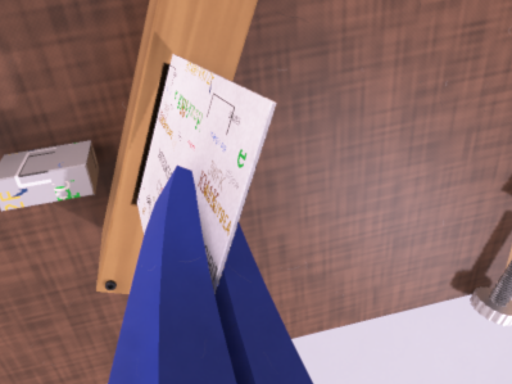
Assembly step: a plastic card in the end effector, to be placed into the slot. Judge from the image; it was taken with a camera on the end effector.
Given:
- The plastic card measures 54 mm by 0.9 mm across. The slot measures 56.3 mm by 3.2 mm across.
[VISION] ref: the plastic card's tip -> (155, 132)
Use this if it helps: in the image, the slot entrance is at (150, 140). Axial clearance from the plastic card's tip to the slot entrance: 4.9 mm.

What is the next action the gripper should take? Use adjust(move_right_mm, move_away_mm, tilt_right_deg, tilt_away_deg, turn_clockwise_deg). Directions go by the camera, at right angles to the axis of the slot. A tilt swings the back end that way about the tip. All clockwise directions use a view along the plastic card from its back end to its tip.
adjust(-1.9, 4.9, -5, 7, -1)
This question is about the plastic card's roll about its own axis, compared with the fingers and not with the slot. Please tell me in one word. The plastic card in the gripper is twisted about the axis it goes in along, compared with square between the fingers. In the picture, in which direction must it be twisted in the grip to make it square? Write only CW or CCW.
CW
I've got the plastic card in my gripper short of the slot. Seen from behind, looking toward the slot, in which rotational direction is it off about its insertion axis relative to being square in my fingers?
Counter-clockwise
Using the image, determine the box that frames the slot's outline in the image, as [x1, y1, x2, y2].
[131, 63, 173, 205]
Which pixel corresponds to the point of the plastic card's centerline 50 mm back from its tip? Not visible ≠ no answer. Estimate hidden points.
(181, 184)
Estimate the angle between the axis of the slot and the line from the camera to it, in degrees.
23°
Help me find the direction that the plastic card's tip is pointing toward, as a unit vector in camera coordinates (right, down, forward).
[-0.25, -0.35, 0.90]
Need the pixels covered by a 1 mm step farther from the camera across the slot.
2.5
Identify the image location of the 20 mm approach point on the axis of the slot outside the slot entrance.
(153, 164)
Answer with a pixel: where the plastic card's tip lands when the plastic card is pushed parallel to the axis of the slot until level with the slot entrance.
(154, 127)
